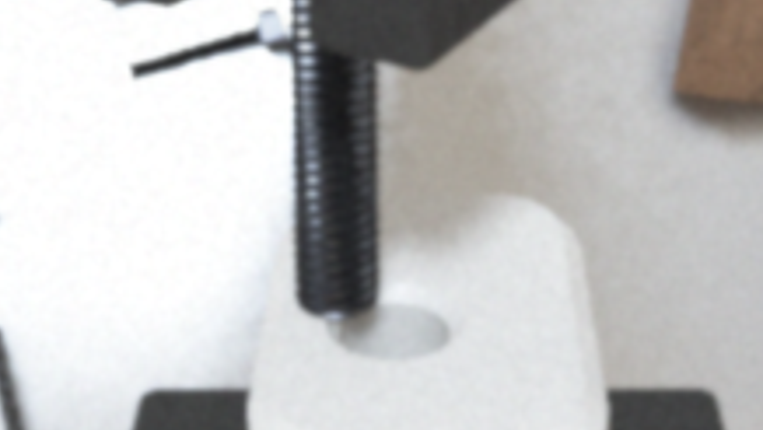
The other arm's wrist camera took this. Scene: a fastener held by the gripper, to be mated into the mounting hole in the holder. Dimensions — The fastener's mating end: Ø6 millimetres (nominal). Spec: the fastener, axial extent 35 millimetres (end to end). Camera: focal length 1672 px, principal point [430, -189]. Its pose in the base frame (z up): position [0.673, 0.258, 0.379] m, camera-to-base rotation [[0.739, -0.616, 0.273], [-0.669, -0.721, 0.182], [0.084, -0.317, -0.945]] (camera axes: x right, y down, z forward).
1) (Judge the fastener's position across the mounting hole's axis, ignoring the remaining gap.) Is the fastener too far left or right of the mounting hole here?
left
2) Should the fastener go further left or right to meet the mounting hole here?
right
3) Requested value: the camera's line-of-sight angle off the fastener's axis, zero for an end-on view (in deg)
59
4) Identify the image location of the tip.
[337, 298]
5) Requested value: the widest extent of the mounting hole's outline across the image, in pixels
110
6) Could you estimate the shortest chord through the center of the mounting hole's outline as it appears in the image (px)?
61
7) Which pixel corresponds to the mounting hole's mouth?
[394, 320]
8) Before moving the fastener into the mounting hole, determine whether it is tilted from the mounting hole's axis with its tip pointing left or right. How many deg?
0 deg
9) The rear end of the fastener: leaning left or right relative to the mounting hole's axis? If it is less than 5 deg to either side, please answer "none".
none
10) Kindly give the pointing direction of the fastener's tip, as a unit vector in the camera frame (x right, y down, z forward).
[0.00, 0.97, 0.26]
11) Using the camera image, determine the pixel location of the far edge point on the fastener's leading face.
[337, 276]
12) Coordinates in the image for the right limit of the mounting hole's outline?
[449, 318]
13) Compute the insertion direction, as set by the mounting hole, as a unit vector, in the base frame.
[-0.52, -0.65, -0.55]
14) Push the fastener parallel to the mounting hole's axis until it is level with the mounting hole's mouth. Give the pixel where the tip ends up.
[337, 300]
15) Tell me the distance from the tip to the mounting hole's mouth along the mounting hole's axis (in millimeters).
0.1
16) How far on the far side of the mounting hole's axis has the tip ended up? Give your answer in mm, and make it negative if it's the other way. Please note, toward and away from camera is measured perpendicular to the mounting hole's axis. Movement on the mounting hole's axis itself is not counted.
2.5
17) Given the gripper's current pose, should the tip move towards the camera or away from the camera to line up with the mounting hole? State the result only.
towards
